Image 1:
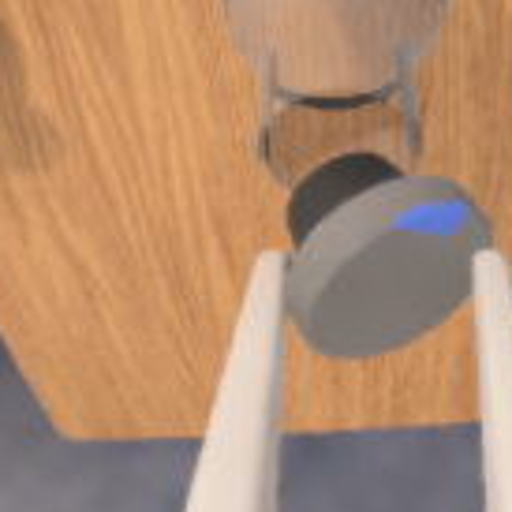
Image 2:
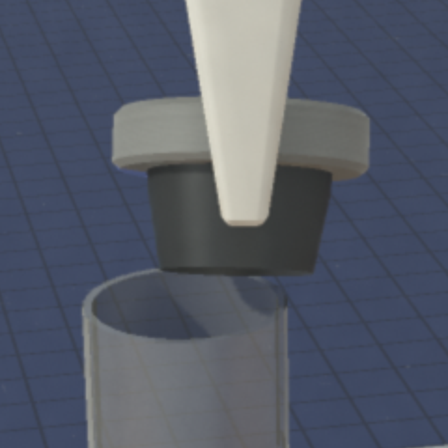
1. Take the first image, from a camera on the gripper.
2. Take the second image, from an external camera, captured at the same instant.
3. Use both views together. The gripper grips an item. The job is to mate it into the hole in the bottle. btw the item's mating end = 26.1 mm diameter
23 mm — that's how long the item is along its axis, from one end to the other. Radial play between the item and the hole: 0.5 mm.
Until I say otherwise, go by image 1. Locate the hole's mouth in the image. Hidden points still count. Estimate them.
(339, 150)
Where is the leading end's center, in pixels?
(341, 199)
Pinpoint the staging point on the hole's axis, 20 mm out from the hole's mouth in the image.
(342, 233)
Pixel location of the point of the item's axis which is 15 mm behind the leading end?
(380, 256)
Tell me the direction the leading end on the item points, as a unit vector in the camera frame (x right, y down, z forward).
[-0.47, -0.68, 0.57]
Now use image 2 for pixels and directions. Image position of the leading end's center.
(236, 271)
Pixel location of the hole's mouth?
(184, 303)
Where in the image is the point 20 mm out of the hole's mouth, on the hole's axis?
(181, 172)
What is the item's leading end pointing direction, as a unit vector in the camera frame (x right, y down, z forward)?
[-0.03, 1.00, -0.02]
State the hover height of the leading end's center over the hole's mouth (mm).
4.8
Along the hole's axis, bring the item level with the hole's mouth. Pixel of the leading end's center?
(236, 302)
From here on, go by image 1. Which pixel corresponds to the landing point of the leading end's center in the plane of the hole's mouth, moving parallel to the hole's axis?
(340, 180)
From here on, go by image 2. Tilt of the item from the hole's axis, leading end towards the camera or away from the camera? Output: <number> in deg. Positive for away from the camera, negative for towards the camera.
-24.6
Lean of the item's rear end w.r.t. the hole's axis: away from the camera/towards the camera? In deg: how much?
24.6° away
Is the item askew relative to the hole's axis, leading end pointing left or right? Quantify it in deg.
3.1° left
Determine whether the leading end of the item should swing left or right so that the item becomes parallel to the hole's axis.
right
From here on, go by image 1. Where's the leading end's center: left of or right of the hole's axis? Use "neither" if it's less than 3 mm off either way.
neither
